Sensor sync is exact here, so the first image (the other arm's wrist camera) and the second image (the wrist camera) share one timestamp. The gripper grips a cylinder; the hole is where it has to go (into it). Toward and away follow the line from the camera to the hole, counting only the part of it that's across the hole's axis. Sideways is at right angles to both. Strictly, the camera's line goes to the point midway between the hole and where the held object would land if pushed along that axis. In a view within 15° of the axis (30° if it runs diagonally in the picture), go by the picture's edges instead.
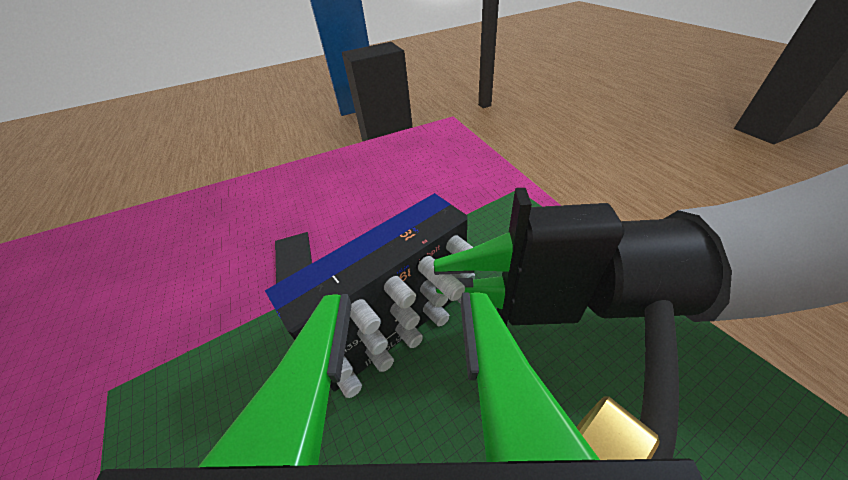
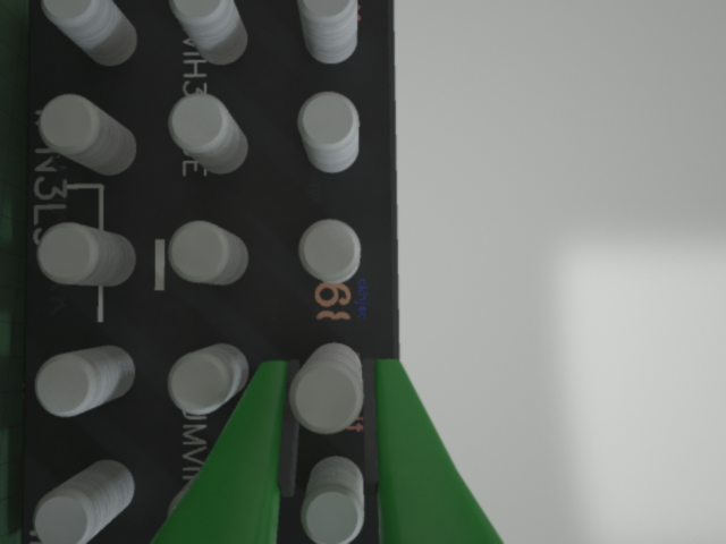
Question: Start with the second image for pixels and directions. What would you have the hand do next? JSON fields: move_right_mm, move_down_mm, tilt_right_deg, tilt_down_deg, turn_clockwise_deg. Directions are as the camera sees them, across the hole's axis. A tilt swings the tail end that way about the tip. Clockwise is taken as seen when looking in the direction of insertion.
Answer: {"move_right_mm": 0.0, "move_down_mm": 0.0, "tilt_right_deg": 0, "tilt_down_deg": 0, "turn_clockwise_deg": 0}
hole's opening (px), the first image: (423, 262)
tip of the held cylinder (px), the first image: (424, 262)
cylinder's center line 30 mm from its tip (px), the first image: (452, 288)
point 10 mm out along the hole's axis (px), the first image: (432, 270)
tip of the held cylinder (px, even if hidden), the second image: (334, 369)
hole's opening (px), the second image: (334, 369)
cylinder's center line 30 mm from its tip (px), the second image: (327, 391)
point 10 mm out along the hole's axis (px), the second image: (332, 375)
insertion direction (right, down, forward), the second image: [-0.01, 0.04, 1.00]
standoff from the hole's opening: 0 mm
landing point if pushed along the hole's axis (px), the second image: (334, 369)
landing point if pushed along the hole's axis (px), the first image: (423, 262)
